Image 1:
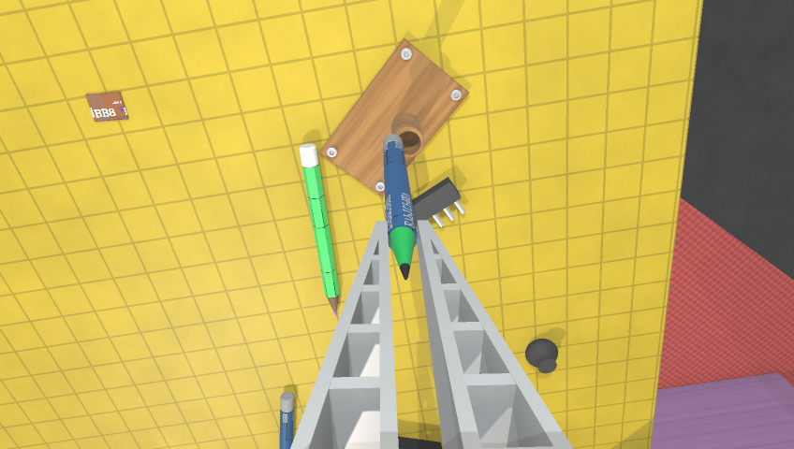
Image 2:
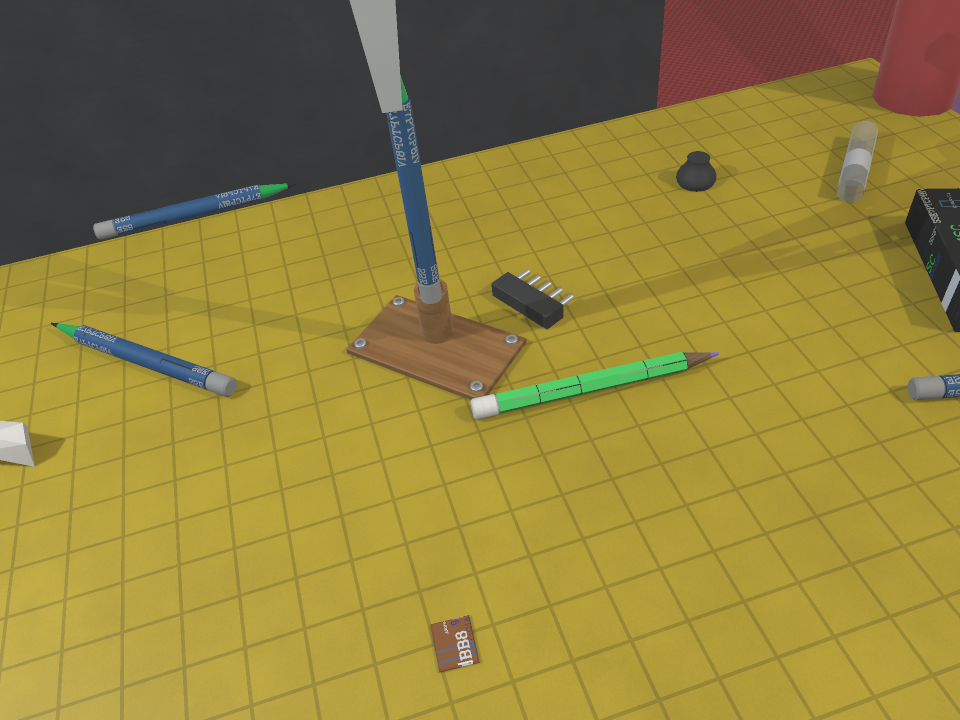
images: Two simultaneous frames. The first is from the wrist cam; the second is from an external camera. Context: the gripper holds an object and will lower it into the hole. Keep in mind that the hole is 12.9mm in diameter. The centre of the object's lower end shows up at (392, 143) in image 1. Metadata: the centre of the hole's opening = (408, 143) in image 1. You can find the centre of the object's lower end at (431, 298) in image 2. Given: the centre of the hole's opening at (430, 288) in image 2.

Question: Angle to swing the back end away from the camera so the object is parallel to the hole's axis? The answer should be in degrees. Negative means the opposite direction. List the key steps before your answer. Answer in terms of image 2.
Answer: If it were straight, the object would be seen about 50° from end-on
It's seen about 49° from end-on
Its back end leans 50 - 49 = 1° towards the camera, so its leading end points away from the camera
So: 1
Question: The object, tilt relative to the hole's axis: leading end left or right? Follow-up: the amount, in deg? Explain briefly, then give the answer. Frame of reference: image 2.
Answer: Leading end at (431, 298)
50 mm back along its center line: (416, 213)
If it were straight, that would be at (417, 213)
The difference has a component of 0.8 px left
At about 2.27 px/mm, that's 0.8 / 2.27 = 0.4 mm
Its back end leans asin(0.4 / 50) = 0° that way
So: 0°
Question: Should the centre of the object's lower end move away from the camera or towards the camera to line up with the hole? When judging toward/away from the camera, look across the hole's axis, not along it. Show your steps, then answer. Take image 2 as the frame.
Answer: Image 2: leading end at (431, 298), hole at (430, 288)
Image 1: leading end at (392, 143), hole at (408, 143)
Let g be the gap along the axis, d the offset away from image 2's camera, and s the offset to the right in image 2
s ≈ -0.1 mm
In image 2 it looks -5.1 mm out along the axis: 0.77 g + 0.64 d = -5.1
In image 1 it looks -8.0 mm across the axis (right is positive): 0.98 d - 0.19 s = -8.0
Solving: g = 0.2 mm, d = -8.2 mm
So: Away
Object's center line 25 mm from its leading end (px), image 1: (394, 159)
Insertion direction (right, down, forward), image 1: [-0.04, -0.45, 0.89]
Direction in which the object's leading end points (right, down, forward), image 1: [-0.04, -0.44, 0.90]
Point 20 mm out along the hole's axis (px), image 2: (425, 255)
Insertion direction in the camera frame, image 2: [0.08, 0.70, 0.71]
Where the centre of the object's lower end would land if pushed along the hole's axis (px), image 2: (431, 298)
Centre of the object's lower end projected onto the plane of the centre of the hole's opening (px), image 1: (392, 143)
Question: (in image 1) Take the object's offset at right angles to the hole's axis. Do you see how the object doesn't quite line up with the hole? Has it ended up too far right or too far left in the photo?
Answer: It's ended up too far left.
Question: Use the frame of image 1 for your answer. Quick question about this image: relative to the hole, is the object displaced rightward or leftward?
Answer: It's displaced leftward.
